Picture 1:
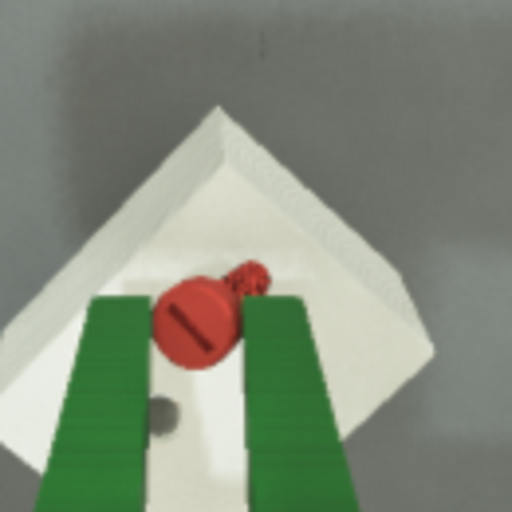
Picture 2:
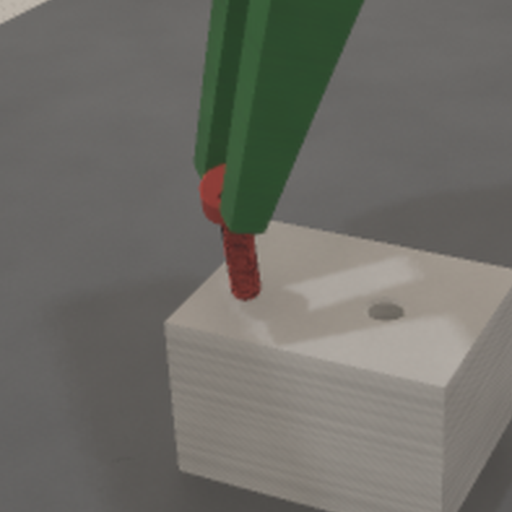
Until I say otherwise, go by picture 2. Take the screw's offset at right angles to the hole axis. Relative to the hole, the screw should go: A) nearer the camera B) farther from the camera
A
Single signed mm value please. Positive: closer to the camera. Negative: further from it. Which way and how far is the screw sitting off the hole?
-5.4
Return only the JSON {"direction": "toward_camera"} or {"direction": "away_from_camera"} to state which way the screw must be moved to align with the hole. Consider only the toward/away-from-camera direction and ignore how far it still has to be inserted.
{"direction": "toward_camera"}
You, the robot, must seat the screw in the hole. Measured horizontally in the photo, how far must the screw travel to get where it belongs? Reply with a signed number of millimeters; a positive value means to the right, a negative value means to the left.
+22.2 mm
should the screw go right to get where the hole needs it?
yes
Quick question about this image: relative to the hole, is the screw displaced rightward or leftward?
It's displaced leftward.
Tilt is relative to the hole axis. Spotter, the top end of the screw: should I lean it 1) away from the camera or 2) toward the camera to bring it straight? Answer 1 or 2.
1
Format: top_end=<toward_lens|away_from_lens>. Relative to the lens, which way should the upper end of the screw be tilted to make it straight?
top_end=away_from_lens
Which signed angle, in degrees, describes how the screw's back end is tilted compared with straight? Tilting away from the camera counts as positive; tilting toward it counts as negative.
-20.3°
